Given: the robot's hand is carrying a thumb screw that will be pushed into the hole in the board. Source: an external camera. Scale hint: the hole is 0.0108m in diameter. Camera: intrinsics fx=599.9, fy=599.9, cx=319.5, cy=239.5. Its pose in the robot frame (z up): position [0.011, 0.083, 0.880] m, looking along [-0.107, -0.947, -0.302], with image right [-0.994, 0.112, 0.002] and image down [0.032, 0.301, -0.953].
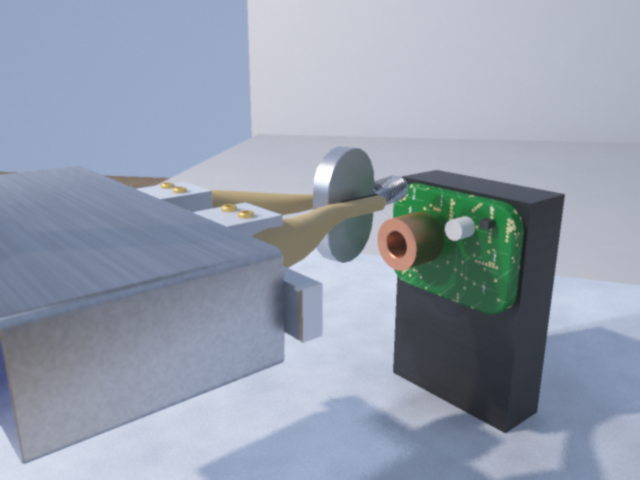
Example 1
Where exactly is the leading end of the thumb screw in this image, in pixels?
(397, 187)
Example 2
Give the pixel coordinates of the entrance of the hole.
(396, 244)
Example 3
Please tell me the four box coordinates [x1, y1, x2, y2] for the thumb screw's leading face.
[386, 174, 408, 199]
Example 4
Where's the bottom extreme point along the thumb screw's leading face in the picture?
(400, 199)
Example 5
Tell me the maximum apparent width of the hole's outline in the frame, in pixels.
27 px
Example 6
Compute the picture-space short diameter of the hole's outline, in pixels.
19 px
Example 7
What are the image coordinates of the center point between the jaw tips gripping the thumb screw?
(367, 197)
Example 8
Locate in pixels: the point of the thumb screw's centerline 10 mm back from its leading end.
(383, 192)
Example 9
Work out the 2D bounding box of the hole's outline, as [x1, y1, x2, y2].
[386, 231, 406, 257]
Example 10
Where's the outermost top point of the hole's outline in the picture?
(392, 231)
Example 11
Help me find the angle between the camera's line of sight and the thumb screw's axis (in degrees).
32°
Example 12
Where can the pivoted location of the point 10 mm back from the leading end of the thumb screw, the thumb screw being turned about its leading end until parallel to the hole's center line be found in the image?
(378, 191)
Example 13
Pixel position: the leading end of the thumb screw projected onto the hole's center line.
(394, 245)
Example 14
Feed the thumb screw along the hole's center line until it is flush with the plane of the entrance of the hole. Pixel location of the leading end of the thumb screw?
(399, 187)
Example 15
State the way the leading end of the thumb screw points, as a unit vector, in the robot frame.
[-0.69, -0.72, 0.00]
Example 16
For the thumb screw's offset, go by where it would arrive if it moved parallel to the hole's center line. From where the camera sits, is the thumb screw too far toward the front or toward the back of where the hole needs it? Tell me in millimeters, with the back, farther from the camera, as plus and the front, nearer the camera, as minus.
-9.1 mm
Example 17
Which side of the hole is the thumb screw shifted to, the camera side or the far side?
The camera side, 9.1 mm.
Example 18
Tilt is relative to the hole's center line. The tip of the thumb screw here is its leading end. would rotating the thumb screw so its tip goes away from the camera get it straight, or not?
no
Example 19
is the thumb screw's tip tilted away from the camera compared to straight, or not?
yes
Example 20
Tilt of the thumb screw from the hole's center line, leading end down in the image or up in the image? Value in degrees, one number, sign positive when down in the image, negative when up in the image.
-5
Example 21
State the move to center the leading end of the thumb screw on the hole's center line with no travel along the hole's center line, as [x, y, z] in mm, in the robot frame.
[0.2, -0.4, -23.3]
